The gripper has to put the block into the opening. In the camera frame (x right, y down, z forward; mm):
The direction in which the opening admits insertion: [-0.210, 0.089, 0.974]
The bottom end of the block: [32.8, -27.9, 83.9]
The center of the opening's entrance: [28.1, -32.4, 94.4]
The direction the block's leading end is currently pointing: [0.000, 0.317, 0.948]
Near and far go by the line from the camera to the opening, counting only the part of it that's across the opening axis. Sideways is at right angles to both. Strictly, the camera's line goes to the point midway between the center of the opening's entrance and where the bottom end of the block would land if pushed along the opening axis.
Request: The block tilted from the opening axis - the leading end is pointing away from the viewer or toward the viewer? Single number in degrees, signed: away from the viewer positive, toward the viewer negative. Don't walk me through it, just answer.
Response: +1
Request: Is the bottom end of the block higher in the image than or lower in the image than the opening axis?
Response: lower
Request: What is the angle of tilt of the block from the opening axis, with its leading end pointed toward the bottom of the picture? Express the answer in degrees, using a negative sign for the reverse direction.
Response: +18
